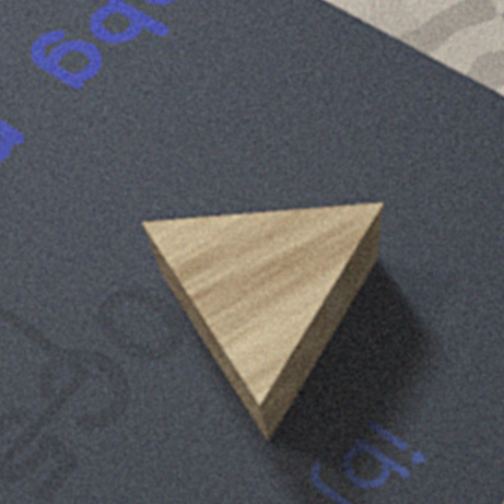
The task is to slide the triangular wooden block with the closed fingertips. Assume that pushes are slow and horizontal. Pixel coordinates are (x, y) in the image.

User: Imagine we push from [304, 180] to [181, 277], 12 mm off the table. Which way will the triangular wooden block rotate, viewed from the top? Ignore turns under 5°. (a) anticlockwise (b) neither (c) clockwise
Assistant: a
